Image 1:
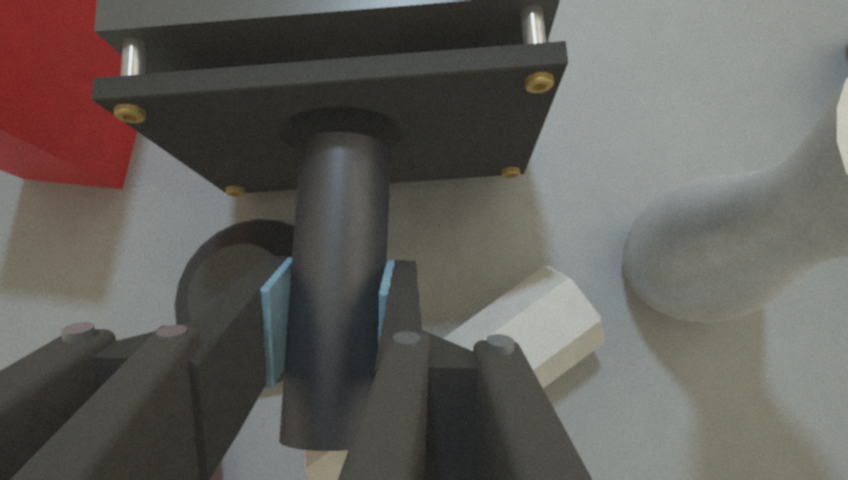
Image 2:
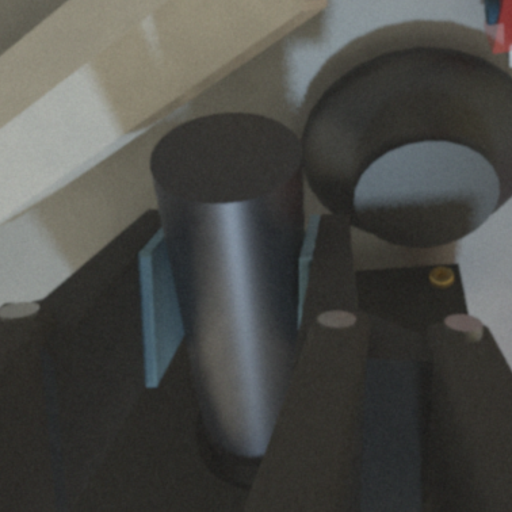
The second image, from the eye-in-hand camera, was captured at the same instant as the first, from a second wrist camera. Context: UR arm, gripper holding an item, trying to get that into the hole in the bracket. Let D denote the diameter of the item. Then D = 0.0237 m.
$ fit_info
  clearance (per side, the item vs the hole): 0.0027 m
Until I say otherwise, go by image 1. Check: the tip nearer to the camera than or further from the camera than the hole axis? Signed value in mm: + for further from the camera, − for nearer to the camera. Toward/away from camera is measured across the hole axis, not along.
-1.9
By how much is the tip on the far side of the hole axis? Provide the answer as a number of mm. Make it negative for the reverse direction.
-1.9
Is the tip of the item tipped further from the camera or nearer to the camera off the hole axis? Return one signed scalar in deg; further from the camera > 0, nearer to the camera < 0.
-3.2
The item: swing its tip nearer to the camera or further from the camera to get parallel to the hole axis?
further
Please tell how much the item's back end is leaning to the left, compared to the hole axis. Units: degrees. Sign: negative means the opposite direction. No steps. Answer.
4.3
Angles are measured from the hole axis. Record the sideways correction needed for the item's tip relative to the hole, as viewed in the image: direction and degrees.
Left, 4.3°
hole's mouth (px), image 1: [342, 135]
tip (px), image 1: [346, 148]
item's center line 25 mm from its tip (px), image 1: [341, 241]
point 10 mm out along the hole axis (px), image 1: [342, 170]
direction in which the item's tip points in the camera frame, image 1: [0.03, -0.99, 0.17]
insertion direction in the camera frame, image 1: [-0.05, -0.98, 0.21]
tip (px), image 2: [258, 416]
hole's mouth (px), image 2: [267, 419]
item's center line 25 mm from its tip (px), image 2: [249, 346]
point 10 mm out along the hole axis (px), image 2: [261, 396]
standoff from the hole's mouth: 4.7 mm
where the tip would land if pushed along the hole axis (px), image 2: [261, 426]
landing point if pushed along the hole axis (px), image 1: [345, 132]
